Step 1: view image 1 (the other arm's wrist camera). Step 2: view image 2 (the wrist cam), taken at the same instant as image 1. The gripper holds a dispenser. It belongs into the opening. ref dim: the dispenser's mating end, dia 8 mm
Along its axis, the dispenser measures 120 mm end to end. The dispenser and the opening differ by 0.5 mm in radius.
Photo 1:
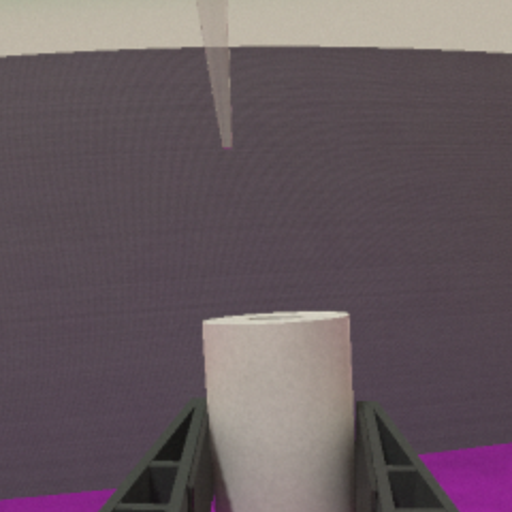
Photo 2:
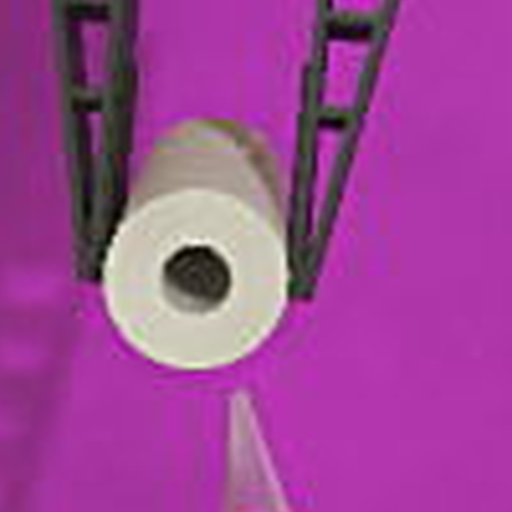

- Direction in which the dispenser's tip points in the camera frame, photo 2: [-0.09, -0.50, 0.86]
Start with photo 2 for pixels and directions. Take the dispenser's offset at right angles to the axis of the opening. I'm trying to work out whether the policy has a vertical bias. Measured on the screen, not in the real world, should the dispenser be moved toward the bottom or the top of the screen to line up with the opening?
Top
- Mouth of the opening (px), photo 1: [275, 317]
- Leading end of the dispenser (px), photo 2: [240, 397]
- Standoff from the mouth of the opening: 27.8 mm
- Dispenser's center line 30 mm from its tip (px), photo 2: [253, 495]
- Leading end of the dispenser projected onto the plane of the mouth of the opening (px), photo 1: [237, 316]
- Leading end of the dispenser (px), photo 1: [227, 148]
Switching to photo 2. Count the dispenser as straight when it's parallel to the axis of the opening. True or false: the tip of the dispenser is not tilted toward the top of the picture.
False
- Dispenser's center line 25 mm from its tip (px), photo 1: [212, 7]
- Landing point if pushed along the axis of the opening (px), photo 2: [243, 344]
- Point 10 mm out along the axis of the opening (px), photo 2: [193, 295]
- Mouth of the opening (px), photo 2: [196, 279]
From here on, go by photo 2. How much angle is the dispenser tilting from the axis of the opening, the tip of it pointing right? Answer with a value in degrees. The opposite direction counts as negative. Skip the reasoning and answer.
-3
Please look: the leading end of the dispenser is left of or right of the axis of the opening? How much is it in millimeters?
Right, 5.7 mm
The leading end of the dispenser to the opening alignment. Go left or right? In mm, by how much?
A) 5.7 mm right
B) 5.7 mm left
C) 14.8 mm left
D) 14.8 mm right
B
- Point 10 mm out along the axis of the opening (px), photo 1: [272, 253]
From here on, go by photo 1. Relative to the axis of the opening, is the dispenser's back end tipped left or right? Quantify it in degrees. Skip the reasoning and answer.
Left, 3 degrees
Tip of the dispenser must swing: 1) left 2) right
1
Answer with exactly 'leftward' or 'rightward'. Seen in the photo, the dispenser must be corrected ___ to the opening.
rightward
